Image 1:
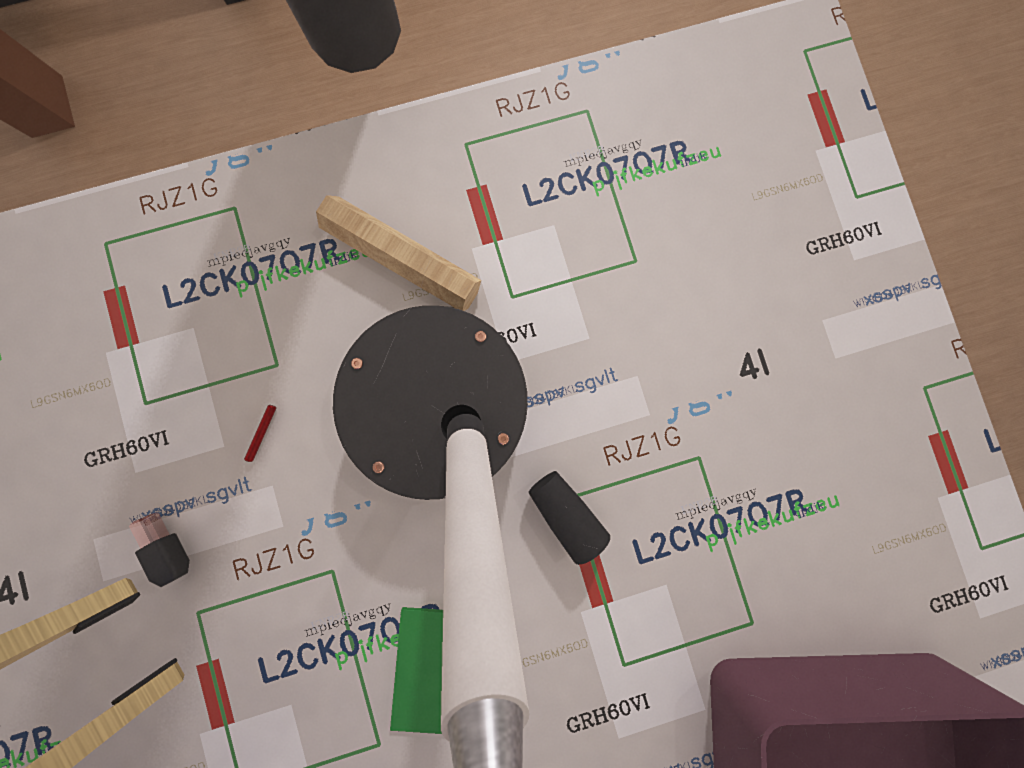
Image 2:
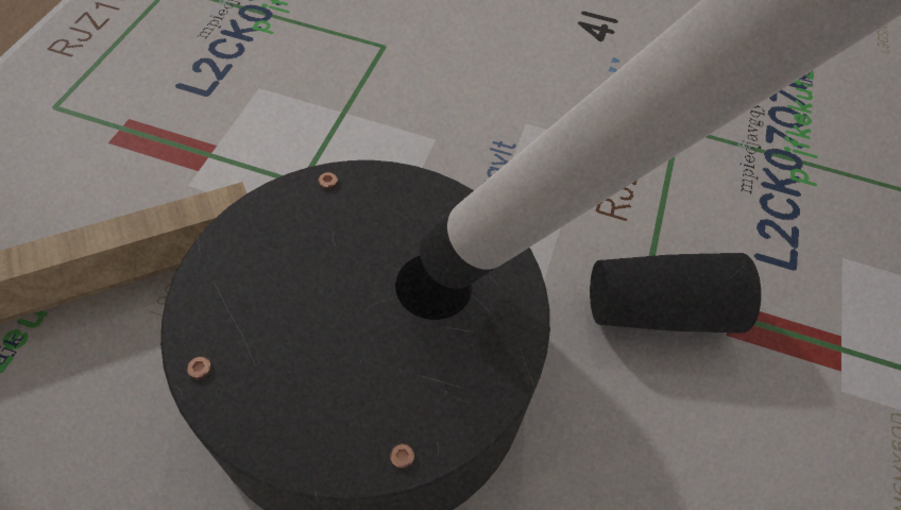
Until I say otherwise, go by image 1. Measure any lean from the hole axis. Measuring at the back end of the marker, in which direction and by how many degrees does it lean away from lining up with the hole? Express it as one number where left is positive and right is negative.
-7.4°

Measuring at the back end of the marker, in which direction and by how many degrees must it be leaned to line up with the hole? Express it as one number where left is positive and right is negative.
+7.4°

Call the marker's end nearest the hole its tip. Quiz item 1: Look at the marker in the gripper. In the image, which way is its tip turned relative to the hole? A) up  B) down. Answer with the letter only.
A

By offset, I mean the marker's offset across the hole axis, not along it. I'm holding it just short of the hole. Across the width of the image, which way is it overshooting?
To the right.

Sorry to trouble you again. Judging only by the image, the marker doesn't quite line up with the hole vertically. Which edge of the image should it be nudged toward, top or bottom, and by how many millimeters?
Top, 1.7 mm

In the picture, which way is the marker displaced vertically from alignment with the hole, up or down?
Down
